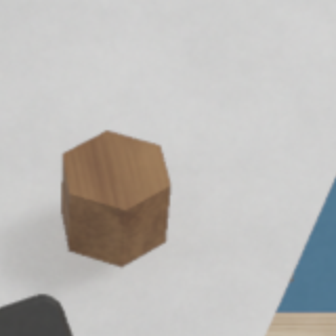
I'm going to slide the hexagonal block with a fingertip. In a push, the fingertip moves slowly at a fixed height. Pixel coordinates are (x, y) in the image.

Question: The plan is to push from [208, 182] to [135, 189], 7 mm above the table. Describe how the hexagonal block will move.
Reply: It slides, and turns counterclockwise by about 25° (seen from above).
